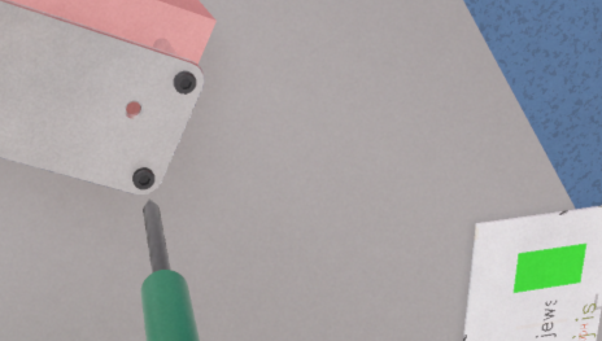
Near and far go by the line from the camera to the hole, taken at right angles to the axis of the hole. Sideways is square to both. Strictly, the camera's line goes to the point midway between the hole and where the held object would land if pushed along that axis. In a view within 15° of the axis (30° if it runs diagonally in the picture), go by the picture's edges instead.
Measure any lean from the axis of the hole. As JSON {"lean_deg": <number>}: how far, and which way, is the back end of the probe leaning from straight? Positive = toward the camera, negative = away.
{"lean_deg": 7.2}
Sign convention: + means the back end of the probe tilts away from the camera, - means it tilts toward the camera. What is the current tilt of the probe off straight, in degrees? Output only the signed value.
-7.2
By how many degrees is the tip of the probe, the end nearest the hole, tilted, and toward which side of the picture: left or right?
5.4° to the right
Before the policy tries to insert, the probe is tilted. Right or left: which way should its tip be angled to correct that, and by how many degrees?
Left, 5.4 degrees
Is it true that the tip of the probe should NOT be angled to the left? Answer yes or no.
no
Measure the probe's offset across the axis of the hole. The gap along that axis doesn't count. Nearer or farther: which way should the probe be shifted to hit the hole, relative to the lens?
Nearer
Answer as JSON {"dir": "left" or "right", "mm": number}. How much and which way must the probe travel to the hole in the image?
{"dir": "right", "mm": 5.6}
